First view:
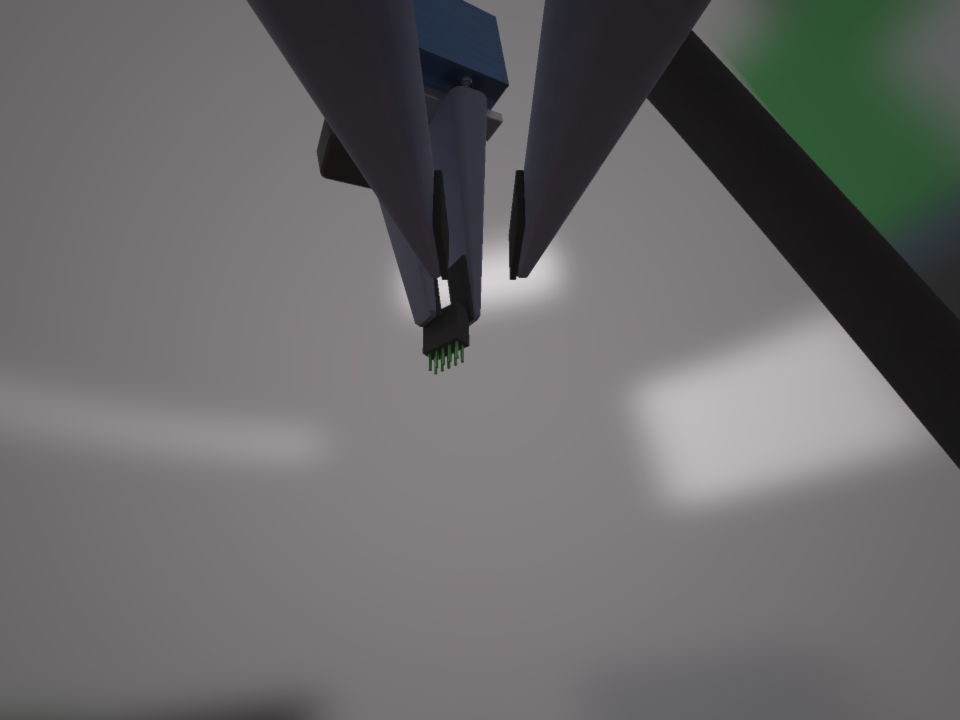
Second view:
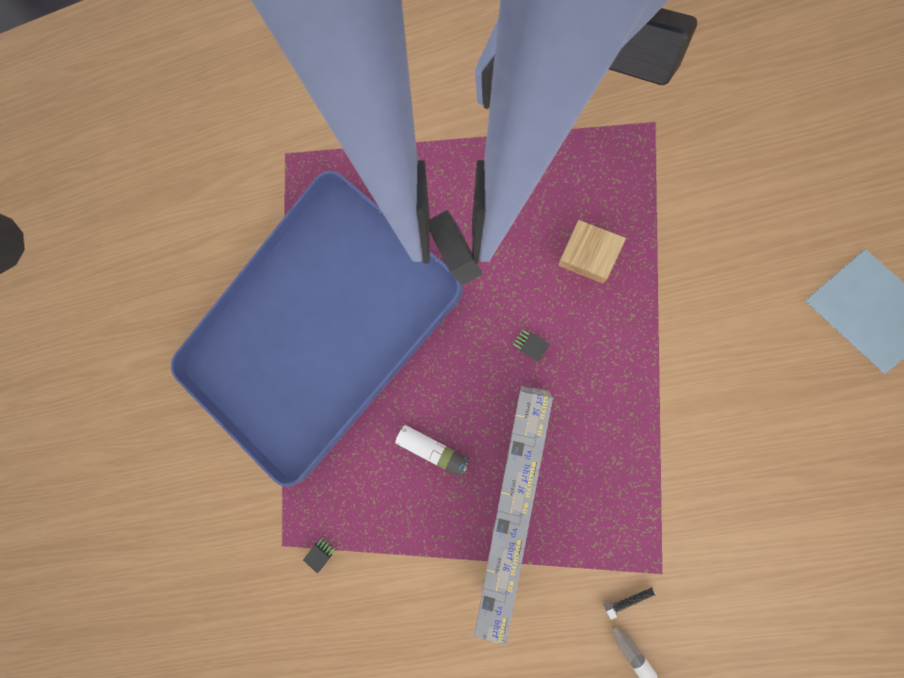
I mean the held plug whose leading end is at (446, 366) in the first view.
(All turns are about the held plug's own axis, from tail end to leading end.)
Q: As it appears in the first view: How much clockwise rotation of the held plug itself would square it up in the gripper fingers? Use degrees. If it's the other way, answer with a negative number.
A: -26
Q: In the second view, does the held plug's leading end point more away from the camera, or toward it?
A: Away
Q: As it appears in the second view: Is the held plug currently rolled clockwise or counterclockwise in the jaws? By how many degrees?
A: 26° counterclockwise
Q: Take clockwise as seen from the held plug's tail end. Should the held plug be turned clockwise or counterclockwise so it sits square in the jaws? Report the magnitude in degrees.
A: 26° clockwise
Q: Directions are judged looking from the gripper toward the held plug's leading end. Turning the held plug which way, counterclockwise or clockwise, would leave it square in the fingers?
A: Clockwise
